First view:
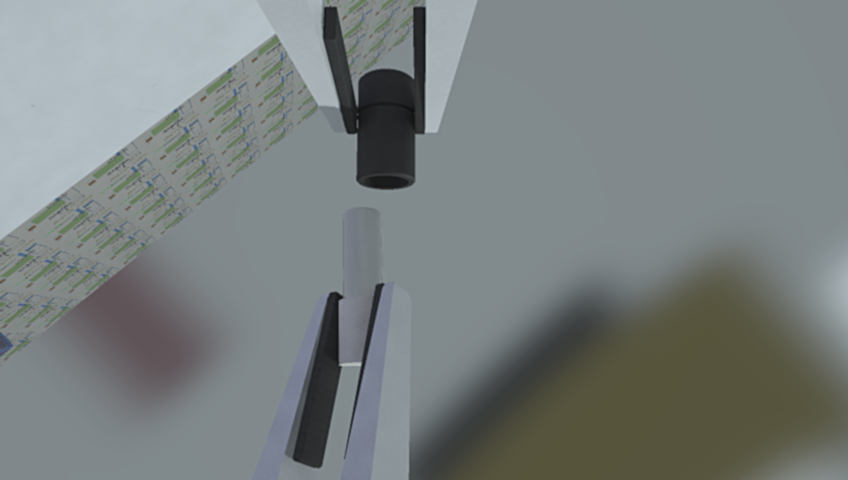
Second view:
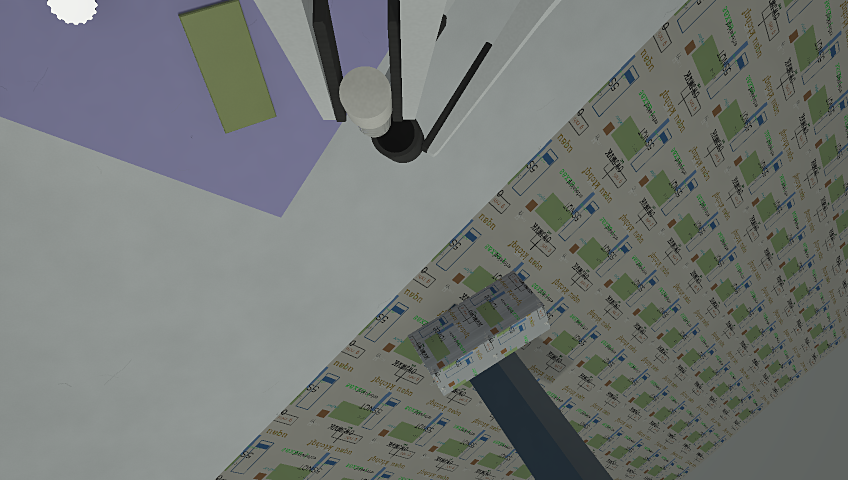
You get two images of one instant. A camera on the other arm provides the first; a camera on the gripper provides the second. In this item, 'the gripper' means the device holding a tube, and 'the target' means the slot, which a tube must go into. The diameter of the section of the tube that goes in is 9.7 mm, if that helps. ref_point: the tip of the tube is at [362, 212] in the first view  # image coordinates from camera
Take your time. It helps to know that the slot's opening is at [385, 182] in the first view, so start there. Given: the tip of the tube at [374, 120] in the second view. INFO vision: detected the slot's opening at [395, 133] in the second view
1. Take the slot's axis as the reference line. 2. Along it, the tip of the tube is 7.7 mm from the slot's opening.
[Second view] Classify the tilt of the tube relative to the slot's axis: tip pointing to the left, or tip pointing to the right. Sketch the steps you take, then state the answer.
Tip at [374, 120]
30 mm back along its center line: [367, 98]
If it were straight, that would be at [357, 104]
The difference has a component of 9.9 px to the right
At about 4.21 px/mm, that's 9.9 / 4.21 = 2.4 mm
Its tail end leans asin(2.4 / 30) = 5° that way, so its tip points to the left
=> Left

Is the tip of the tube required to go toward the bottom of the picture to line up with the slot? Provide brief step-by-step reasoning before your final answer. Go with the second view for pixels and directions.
Tip at [374, 120], slot at [395, 133]
Gap along the axis ≈ 7.7 mm
Pushed straight in, it lands at [377, 124]
Its miss has a component of 9.1 px toward the top of the picture
Scale that way ≈ 3.39 px/mm
Offset = 9.1 / 3.39 = 2.7 mm
=> Yes

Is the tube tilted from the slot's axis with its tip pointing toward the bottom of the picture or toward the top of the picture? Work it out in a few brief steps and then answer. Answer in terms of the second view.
Tip at [374, 120]
30 mm back along its center line: [367, 98]
If it were straight, that would be at [357, 104]
The difference has a component of 5.8 px toward the top of the picture
At about 4.3 px/mm, that's 5.8 / 4.3 = 1.3 mm
Its tail end leans asin(1.3 / 30) = 2° that way, so its tip points toward the bottom of the picture
=> Down

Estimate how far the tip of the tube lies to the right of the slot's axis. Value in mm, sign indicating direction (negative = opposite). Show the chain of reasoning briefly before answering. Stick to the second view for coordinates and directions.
Tip at [374, 120], slot at [395, 133]
Gap along the axis ≈ 7.7 mm
Pushed straight in, it lands at [377, 124]
Its miss has a component of 17.5 px to the left
Scale that way ≈ 3.34 px/mm
Offset = 17.5 / 3.34 = 5.2 mm
=> -5.2
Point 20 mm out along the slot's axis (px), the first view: [384, 261]
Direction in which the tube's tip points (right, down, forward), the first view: [-0.04, -0.96, 0.26]
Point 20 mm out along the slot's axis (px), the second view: [387, 125]
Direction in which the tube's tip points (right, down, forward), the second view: [-0.02, -0.03, 1.00]
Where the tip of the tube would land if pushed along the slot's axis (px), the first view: [362, 182]

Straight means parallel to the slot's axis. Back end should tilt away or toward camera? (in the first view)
away

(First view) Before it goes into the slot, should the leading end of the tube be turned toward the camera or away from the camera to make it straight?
toward
